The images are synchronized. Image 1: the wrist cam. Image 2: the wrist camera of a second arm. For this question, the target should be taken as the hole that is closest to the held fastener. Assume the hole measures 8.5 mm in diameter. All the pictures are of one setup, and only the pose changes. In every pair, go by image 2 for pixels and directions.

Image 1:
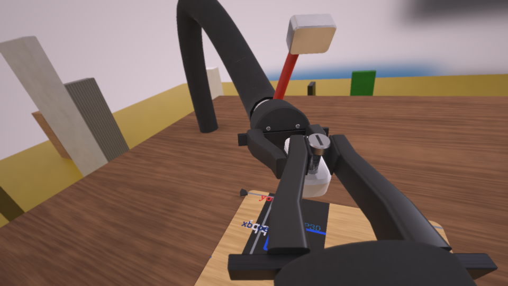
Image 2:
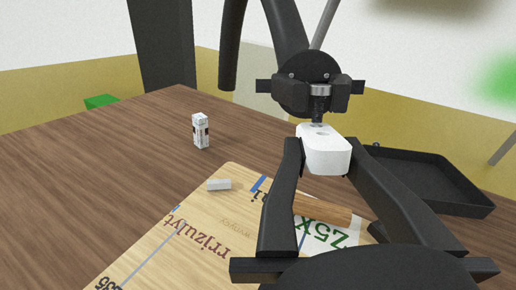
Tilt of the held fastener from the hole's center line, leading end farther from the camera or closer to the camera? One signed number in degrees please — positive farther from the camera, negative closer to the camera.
0.0
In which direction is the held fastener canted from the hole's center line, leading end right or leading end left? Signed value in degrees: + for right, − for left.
0.0
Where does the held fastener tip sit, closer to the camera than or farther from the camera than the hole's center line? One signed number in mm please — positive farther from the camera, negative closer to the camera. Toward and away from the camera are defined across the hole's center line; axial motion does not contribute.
0.0
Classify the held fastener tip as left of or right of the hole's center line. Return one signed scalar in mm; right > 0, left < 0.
0.0
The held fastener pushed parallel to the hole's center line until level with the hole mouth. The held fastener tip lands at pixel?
(316, 125)

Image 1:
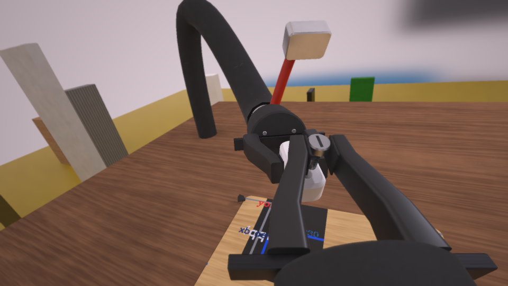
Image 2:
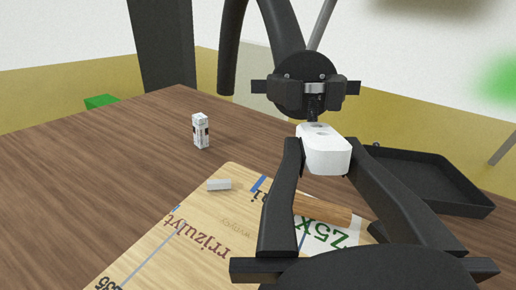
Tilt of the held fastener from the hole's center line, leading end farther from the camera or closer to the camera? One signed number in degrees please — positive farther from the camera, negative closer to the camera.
-5.9
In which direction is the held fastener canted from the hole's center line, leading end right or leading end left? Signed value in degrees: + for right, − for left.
3.0
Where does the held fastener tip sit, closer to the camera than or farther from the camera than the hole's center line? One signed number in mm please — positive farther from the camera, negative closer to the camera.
-4.5
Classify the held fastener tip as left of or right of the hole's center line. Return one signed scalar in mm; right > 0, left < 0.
-2.9
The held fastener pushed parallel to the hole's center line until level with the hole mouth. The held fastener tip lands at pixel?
(311, 127)

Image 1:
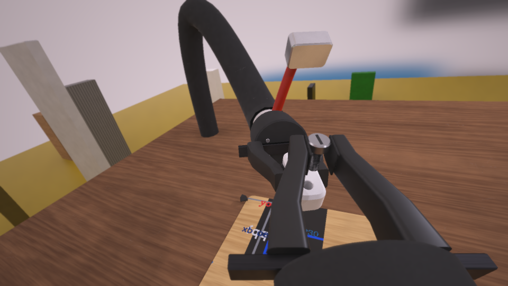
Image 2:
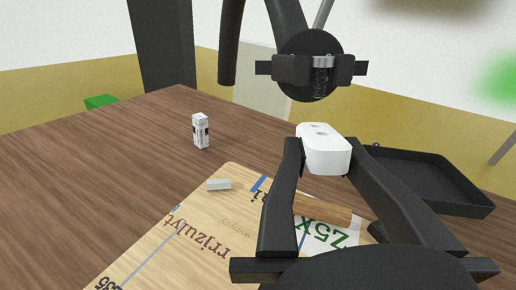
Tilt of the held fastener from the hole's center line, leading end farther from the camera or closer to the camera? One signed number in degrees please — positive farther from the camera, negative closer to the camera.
2.7
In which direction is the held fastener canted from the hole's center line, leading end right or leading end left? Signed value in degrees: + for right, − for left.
-0.4
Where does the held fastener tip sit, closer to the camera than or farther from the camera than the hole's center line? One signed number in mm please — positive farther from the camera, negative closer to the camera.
0.0
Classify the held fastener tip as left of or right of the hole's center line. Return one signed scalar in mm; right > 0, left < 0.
-0.2
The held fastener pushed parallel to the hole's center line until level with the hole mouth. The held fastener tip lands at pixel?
(315, 125)
